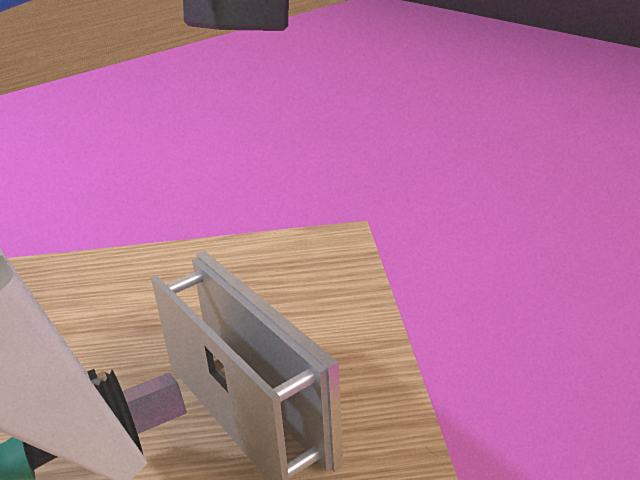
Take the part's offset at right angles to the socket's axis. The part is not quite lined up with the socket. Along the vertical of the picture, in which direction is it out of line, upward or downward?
Downward

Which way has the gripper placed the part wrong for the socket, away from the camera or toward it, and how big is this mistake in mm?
Away from the camera, 3.6 mm.

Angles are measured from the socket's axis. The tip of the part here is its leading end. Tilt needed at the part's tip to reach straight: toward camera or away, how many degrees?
Away, 5.9°

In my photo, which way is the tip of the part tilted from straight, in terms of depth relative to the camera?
Toward the camera

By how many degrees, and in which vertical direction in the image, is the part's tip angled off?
5.8° down

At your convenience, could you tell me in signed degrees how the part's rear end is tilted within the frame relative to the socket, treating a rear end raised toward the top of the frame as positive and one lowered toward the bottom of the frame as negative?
+5.8°
